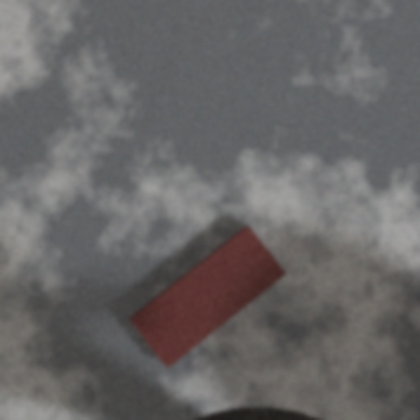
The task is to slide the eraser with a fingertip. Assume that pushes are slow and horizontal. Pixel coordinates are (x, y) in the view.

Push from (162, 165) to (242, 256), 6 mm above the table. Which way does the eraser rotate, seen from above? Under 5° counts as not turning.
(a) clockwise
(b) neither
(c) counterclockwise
a
